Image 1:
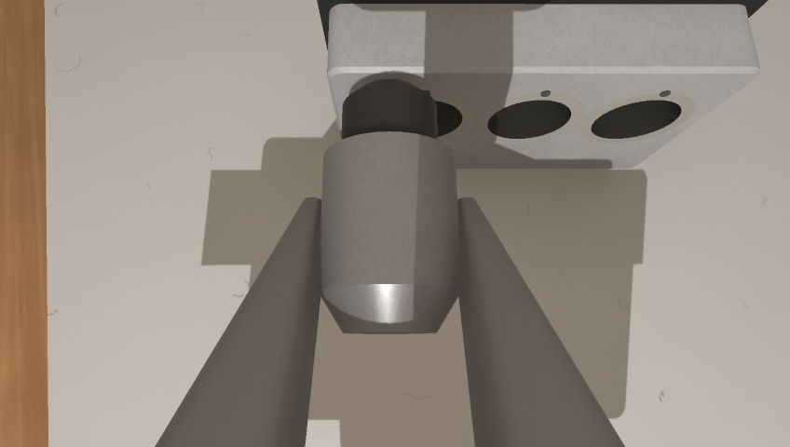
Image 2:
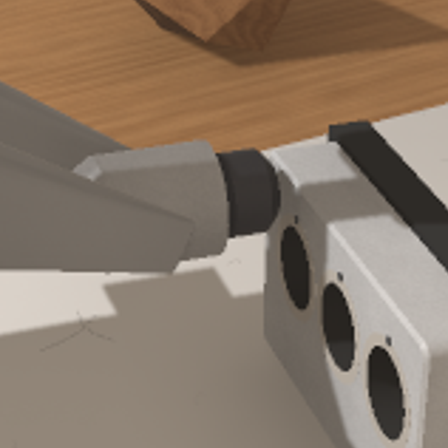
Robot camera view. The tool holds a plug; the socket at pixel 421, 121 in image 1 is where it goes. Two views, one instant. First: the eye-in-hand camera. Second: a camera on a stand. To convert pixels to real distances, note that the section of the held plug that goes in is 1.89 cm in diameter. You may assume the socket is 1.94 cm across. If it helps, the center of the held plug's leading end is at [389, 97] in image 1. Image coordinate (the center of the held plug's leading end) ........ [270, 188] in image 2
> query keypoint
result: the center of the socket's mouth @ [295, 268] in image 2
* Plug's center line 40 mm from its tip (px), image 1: [389, 295]
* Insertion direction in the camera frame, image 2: [0.96, -0.17, 0.24]
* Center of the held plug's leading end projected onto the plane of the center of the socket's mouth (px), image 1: [389, 81]
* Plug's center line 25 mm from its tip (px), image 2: [162, 205]
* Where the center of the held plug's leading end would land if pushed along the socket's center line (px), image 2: [285, 186]
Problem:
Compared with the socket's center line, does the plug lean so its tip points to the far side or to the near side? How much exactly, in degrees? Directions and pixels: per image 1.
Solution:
0.0°
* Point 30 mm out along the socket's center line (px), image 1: [424, 242]
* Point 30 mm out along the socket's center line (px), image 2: [167, 289]
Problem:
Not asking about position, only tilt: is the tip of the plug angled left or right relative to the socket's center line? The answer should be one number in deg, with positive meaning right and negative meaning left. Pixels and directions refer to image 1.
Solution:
0.0
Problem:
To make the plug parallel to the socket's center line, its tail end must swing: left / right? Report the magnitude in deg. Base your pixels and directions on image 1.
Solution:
0.0°
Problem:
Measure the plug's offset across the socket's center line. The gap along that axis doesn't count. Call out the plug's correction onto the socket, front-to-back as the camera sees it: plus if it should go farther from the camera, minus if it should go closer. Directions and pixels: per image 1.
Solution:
+17.0 mm
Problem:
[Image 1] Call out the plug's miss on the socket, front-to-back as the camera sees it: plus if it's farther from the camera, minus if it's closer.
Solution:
-17.0 mm
